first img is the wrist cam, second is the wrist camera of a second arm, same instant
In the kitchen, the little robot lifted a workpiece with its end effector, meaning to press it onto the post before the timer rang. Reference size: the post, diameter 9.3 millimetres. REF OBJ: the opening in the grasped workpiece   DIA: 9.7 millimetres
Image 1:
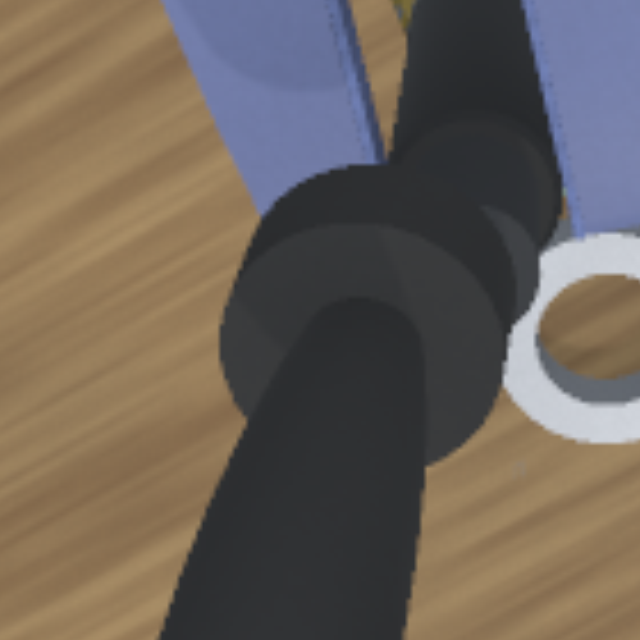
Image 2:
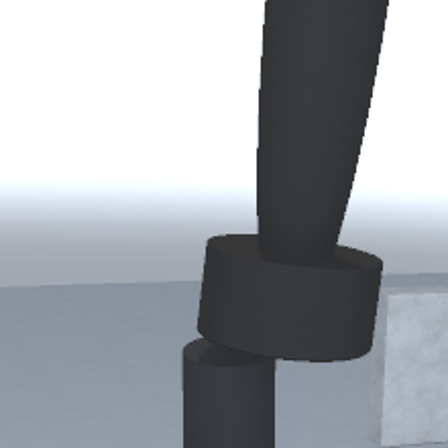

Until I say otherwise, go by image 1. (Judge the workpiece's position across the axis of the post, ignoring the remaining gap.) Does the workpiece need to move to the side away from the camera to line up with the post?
No
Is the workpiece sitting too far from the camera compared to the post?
Yes
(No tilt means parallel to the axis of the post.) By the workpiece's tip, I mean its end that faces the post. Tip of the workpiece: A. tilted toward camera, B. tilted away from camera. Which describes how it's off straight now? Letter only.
A
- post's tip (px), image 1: (468, 273)
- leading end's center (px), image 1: (380, 286)
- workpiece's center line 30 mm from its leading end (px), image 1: (312, 534)
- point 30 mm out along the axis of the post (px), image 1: (457, 445)
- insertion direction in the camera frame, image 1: [-0.06, -0.25, 0.97]
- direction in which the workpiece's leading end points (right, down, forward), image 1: [0.02, -0.38, 0.92]
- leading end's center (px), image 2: (284, 339)
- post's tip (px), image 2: (229, 350)
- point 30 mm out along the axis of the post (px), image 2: (230, 49)
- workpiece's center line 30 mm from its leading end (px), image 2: (322, 37)
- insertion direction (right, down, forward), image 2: [-0.04, 0.96, 0.27]
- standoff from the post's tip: 1.5 mm
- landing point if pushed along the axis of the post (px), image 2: (284, 353)
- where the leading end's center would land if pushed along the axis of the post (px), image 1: (381, 278)
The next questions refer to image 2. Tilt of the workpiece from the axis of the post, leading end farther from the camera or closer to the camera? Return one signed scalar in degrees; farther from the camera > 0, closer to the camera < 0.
-7
